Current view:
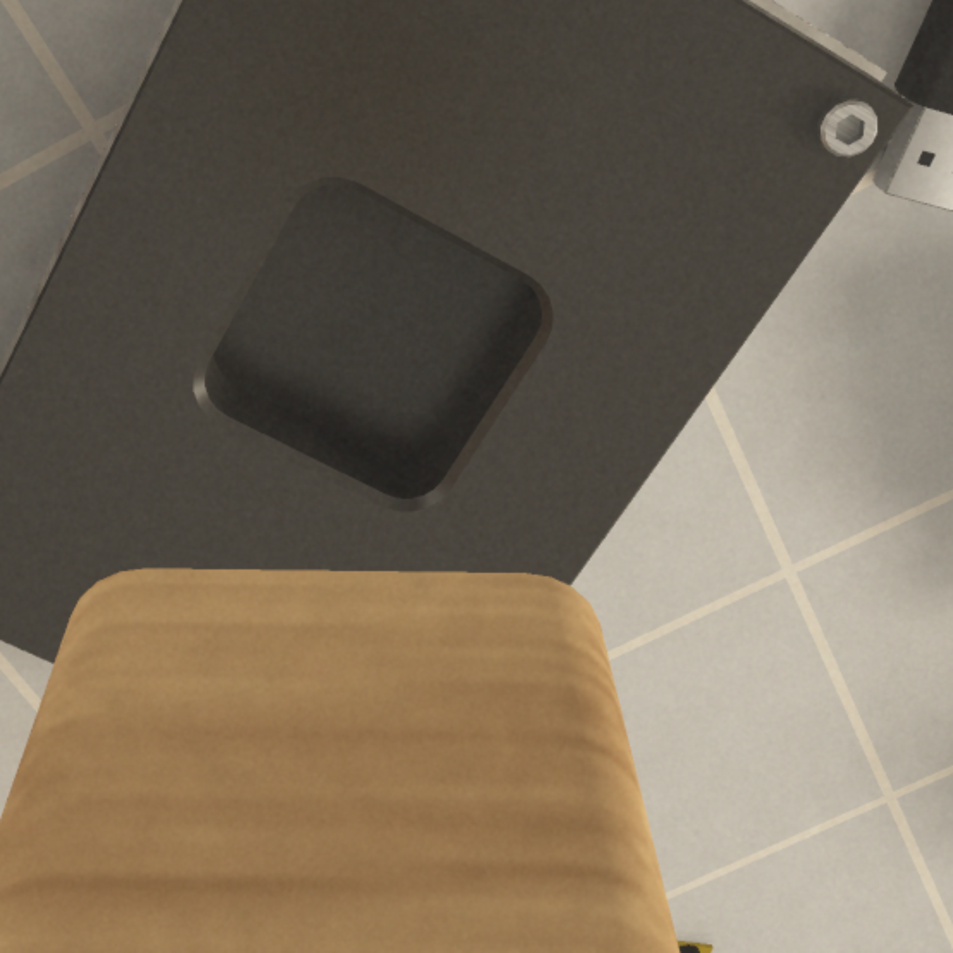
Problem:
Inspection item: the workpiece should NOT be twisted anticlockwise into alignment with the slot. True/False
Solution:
True
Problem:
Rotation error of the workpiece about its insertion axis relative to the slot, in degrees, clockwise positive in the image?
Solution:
-28
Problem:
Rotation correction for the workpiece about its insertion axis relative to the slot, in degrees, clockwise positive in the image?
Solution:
+28
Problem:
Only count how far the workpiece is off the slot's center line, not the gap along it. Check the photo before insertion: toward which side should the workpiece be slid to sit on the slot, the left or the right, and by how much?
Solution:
The right, 1.8 mm
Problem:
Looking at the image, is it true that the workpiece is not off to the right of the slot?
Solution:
Yes
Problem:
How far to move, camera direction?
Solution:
7.1 mm away from the camera.
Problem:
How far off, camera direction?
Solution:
7.1 mm too close to the camera.
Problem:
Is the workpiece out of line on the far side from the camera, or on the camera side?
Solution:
On the camera side, 7.1 mm.
